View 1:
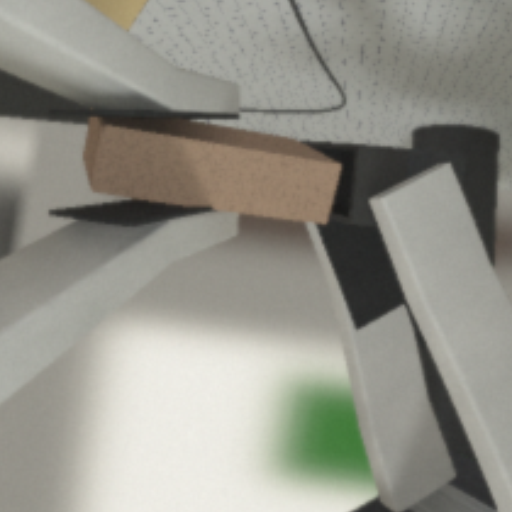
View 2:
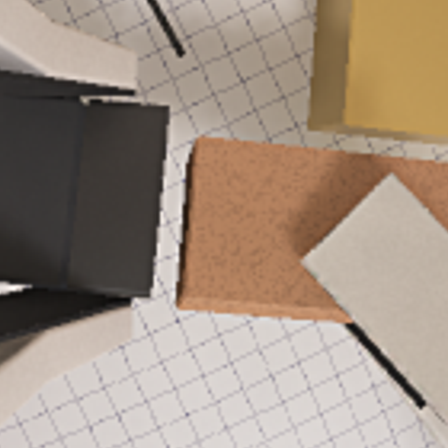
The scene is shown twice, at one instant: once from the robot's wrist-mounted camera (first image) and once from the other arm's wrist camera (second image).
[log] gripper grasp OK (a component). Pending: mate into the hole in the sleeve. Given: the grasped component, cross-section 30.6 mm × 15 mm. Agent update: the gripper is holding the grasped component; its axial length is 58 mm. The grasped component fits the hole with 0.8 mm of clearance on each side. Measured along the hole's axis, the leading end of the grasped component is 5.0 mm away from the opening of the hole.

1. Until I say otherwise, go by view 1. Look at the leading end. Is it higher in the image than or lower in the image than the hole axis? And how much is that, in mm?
0.1 mm lower

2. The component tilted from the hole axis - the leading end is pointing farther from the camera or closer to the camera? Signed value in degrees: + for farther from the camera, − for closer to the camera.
0.3

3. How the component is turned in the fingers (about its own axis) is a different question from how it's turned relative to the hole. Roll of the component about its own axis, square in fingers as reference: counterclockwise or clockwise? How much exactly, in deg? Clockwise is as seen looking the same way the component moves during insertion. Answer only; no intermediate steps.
10.6 deg clockwise

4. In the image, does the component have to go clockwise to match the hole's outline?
No.

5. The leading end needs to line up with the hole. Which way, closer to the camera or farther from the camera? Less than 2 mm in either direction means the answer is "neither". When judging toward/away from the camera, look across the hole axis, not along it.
farther

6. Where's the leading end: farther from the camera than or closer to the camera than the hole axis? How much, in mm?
2.9 mm closer
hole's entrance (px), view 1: [322, 178]
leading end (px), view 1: [310, 178]
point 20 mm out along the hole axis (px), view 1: [253, 174]
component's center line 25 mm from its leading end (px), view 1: [221, 164]
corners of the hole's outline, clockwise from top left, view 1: [300, 146], [354, 150], [348, 217], [295, 202]
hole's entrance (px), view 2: [160, 206]
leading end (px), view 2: [184, 224]
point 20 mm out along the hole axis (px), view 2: [264, 215]
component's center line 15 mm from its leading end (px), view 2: [261, 231]
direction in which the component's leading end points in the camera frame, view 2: [-0.99, -0.10, 0.07]
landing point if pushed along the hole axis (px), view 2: [158, 221]
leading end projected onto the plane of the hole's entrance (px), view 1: [327, 179]

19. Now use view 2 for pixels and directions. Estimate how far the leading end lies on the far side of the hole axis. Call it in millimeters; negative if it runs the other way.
-0.2
